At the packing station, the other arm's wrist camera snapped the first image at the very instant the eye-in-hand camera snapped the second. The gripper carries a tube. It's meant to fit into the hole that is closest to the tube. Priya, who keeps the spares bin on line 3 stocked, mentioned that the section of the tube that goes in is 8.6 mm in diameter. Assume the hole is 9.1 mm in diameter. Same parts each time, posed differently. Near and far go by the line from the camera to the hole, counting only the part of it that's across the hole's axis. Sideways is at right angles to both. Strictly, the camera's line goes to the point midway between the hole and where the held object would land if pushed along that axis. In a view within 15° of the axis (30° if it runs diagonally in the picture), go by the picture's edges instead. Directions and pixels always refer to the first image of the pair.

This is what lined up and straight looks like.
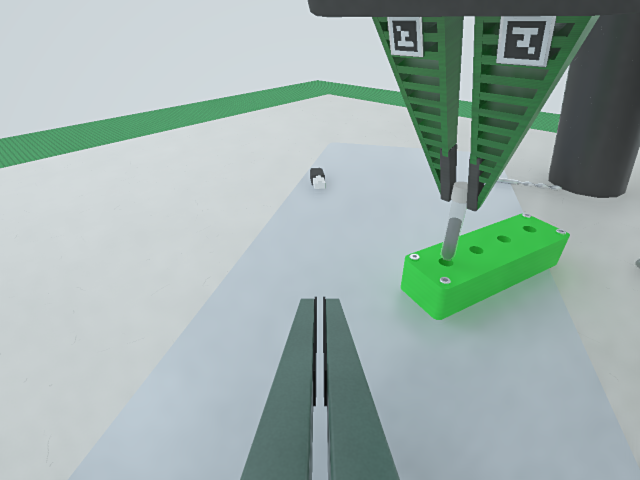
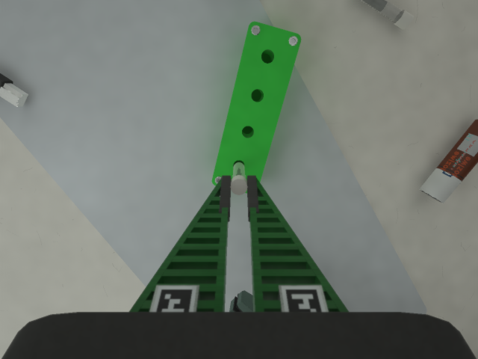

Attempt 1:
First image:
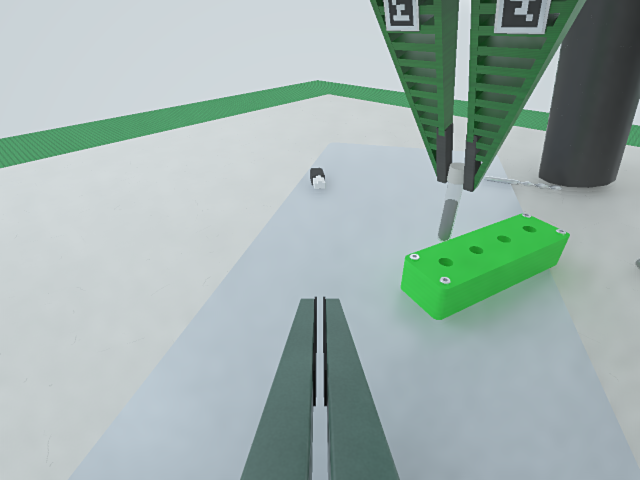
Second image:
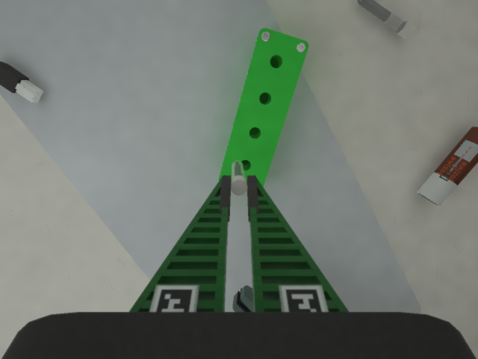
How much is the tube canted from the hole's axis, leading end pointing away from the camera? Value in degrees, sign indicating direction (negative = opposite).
3
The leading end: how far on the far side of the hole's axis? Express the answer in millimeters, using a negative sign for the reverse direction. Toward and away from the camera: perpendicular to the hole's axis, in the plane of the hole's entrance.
5.7
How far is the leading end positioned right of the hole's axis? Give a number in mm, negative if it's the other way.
-4.6

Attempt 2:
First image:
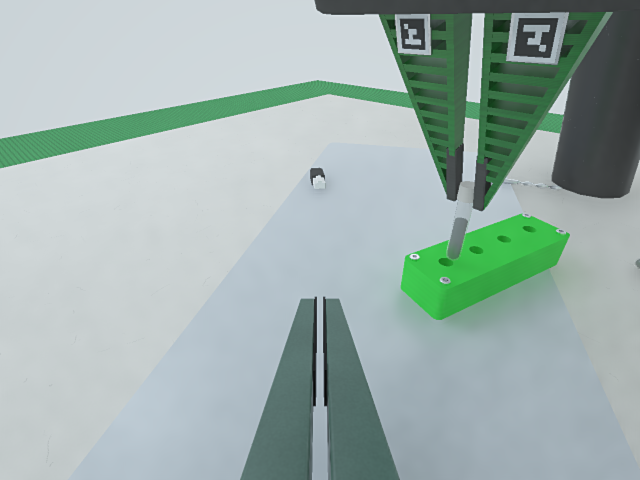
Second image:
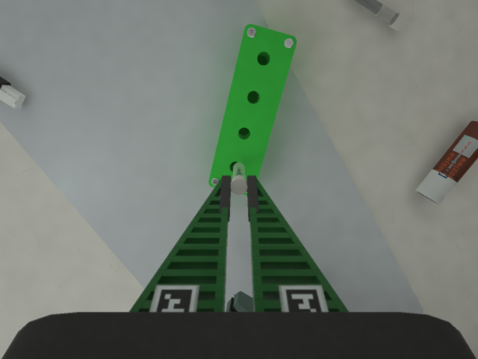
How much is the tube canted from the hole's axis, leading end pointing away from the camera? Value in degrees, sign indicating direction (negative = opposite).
0
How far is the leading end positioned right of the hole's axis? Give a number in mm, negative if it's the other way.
3.1

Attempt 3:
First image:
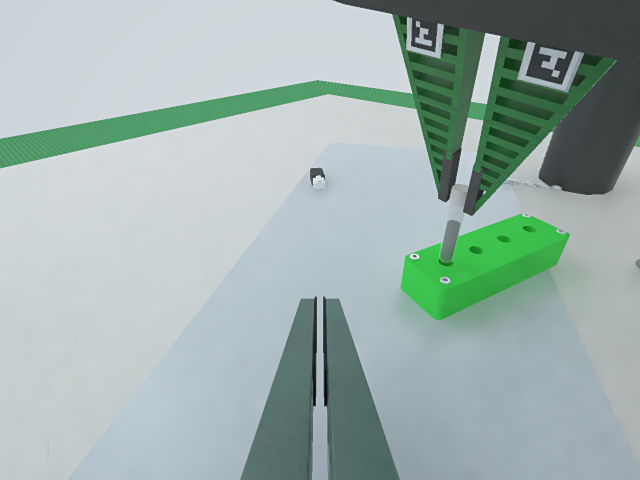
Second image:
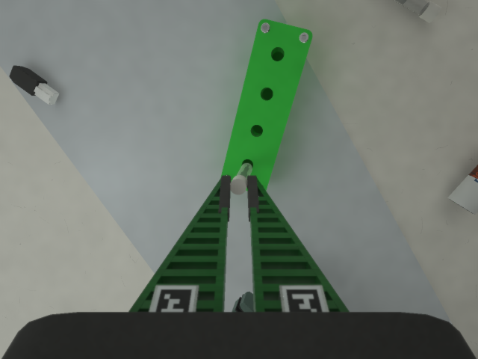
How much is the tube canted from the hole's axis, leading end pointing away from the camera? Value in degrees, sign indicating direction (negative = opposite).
0
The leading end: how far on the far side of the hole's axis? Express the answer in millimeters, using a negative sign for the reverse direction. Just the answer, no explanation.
-1.5
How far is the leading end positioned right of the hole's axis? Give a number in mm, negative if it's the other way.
-0.6
